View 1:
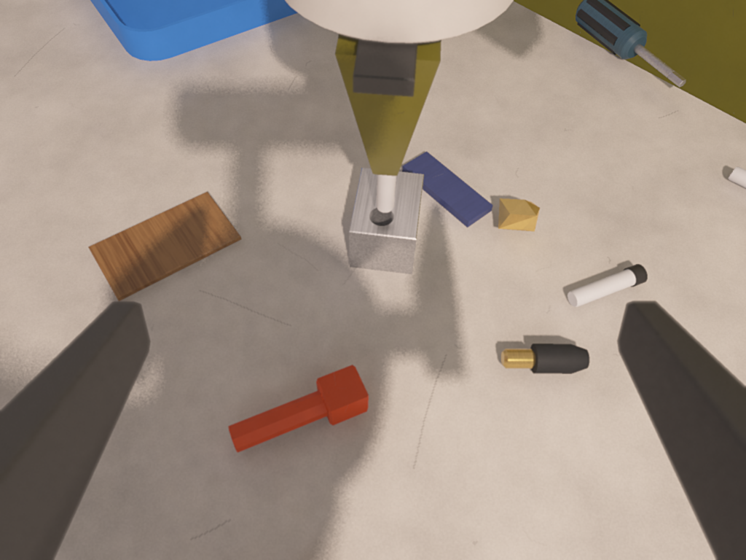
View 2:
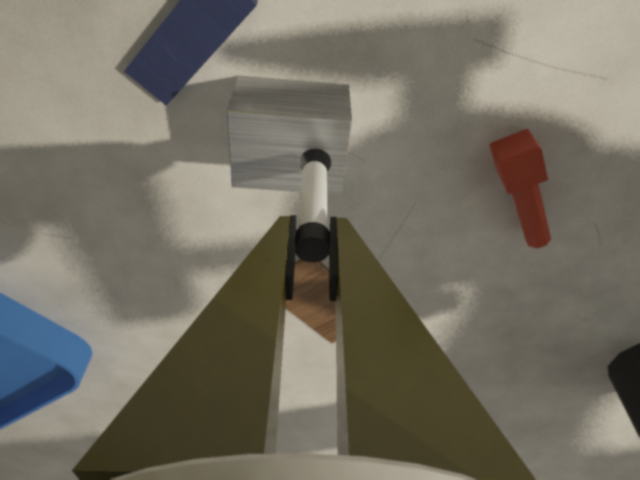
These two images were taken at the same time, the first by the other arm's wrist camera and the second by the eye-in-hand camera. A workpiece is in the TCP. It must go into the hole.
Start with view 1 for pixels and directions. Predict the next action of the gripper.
Shift the workpiece 1.4 mm to the left. Then push it straight in.
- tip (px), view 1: (385, 206)
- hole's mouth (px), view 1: (381, 216)
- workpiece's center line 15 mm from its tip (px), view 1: (386, 184)
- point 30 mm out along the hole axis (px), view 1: (383, 172)
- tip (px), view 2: (314, 170)
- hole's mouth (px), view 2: (315, 162)
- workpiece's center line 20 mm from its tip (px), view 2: (313, 205)
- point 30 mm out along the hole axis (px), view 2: (313, 214)
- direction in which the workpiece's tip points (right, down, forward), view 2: [0.01, -0.67, 0.74]
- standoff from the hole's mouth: 7.2 mm
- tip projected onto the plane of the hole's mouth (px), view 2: (315, 159)
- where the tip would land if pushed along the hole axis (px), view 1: (384, 216)
